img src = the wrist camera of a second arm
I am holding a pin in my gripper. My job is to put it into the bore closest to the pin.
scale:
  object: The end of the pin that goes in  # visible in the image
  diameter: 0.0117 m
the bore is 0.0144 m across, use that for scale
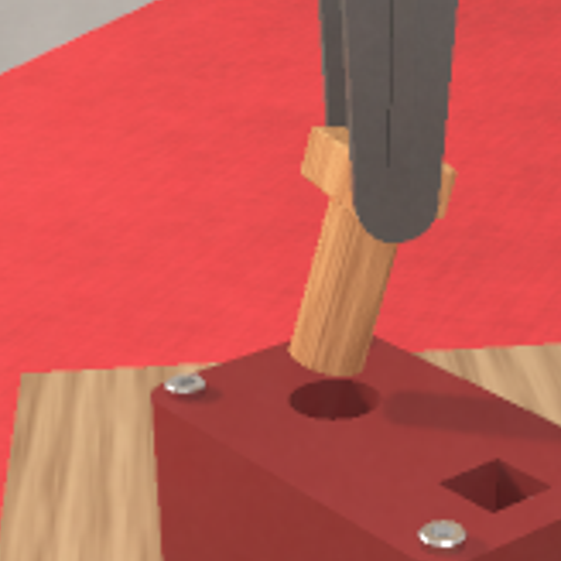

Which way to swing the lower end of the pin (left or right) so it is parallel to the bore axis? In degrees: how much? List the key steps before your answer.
Lower end at (326, 358)
20 mm back along its center line: (359, 239)
If it were straight, that would be at (323, 236)
The difference has a component of 35.9 px right
At about 6.71 px/mm, that's 35.9 / 6.71 = 5.4 mm
Its upper end leans asin(5.4 / 20) = 16° that way, so its lower end points left
Answer: Right, 16°

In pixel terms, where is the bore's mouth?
(334, 399)

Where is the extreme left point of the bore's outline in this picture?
(288, 400)

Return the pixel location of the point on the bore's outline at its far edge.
(334, 379)

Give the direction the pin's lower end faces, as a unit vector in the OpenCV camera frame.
[-0.23, 0.89, 0.39]

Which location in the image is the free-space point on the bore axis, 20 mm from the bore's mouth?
(332, 279)

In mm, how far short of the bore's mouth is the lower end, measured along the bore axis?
6.7 mm

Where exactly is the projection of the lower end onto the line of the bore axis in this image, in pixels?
(334, 359)

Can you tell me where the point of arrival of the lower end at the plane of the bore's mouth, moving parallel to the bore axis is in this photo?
(327, 397)
